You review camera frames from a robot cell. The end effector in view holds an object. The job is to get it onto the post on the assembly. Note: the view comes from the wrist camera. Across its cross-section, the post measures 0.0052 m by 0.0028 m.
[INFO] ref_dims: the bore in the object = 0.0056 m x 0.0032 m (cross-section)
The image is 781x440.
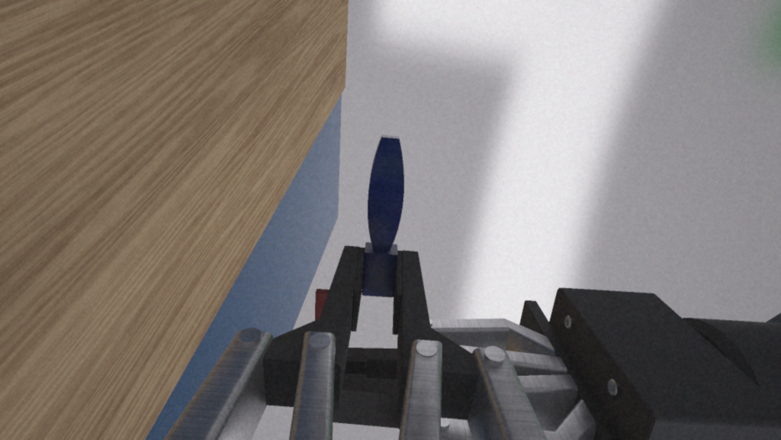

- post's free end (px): [324, 291]
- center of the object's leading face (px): [377, 290]
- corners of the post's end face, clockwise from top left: [316, 288], [332, 289], [331, 294], [315, 293]
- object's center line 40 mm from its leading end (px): [387, 170]
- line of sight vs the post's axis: 59°
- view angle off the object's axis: 59°
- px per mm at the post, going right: 3.2
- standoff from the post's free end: 0.2 mm
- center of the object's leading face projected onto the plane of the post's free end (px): [377, 291]

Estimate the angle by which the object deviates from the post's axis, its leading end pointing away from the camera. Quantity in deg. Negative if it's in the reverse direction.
0

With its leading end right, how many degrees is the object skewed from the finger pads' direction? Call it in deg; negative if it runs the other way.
0

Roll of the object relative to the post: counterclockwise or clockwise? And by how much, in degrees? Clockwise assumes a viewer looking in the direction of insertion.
0°

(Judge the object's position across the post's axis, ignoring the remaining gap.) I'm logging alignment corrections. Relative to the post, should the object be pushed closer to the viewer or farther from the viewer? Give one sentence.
It should be pushed closer to the viewer.

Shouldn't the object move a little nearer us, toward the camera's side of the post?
Yes

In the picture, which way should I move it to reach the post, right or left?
left

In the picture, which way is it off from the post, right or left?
right

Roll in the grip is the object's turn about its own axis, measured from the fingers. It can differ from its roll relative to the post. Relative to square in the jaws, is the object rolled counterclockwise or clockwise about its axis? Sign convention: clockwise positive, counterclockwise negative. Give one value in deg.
-2
